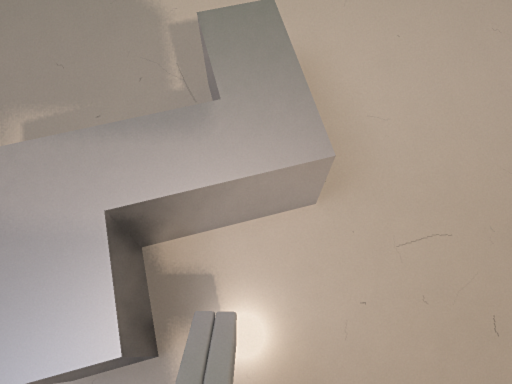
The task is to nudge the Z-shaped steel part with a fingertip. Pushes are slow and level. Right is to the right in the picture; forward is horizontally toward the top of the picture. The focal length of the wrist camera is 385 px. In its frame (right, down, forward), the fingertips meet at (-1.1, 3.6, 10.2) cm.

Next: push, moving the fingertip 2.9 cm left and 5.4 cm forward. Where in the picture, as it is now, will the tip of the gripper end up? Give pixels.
(131, 149)

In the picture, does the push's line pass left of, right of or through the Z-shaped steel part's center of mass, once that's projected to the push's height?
Left of it

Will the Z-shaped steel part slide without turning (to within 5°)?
No

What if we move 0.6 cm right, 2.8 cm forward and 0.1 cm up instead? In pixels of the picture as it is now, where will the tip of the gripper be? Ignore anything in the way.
(240, 223)
